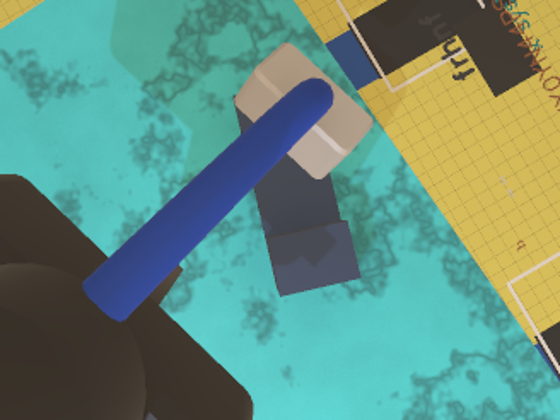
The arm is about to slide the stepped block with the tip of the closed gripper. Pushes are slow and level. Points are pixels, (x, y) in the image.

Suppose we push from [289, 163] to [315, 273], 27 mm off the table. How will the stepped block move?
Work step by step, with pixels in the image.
In the image, it goes mostly down.
The center of mass is at [298, 206].
The push's line passes through the center of mass.
Pushing down, through the center of mass, slides it with almost no turn.
Answer: It slides along with almost no turn.
